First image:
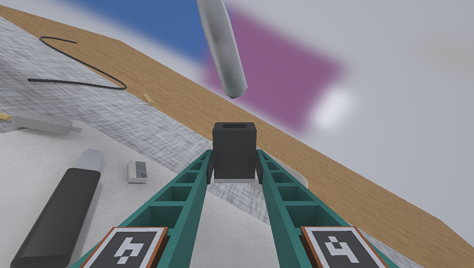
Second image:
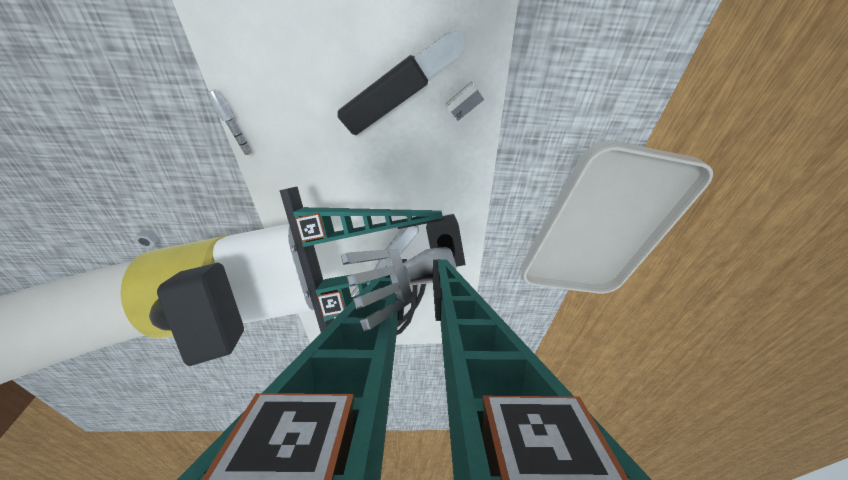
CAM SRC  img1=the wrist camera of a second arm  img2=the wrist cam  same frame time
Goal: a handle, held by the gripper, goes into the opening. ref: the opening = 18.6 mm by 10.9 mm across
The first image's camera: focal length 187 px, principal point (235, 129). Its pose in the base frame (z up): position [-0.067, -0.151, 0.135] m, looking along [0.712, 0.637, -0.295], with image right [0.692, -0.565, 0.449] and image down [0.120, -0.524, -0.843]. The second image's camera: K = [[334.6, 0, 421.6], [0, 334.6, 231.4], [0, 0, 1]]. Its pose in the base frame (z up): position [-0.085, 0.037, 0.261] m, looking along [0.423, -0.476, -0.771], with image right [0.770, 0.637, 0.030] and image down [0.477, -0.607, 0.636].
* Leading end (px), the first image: (237, 96)
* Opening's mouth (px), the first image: (234, 125)
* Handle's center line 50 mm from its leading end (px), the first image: (212, 12)
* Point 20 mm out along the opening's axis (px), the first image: (234, 97)
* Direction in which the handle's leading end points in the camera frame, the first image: [0.28, 0.85, 0.45]
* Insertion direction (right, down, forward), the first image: [0.00, 0.96, 0.28]
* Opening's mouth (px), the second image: (446, 247)
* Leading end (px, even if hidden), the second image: (448, 260)
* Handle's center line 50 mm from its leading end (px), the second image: (429, 266)
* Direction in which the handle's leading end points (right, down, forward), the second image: [0.25, 0.02, 0.97]
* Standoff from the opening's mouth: 21.1 mm
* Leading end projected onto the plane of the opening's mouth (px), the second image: (446, 250)
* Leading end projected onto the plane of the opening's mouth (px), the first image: (237, 126)

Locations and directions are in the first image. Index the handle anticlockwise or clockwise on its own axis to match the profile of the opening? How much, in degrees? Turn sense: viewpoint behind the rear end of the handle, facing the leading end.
Clockwise, 9°

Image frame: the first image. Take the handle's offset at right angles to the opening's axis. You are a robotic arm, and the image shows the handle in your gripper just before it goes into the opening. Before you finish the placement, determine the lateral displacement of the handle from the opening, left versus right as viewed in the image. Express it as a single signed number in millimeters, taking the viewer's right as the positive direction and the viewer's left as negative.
+2.1 mm

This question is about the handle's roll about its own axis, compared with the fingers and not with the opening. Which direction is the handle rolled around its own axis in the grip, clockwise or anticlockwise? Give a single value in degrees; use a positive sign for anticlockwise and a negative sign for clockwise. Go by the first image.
+19

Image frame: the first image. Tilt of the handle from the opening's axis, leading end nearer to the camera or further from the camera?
Further

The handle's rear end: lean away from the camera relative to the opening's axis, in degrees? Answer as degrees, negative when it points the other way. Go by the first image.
-11

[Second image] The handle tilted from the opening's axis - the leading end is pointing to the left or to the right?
Right
